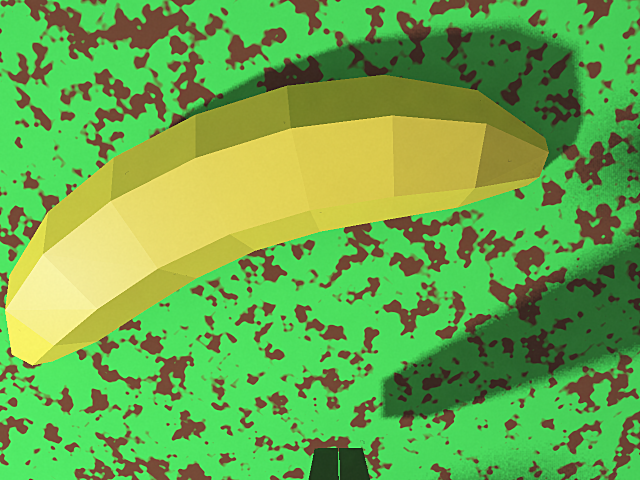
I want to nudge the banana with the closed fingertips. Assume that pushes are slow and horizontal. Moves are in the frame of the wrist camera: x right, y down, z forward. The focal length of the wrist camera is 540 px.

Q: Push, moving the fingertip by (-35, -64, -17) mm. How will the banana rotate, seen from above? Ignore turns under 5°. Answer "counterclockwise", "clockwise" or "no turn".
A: clockwise
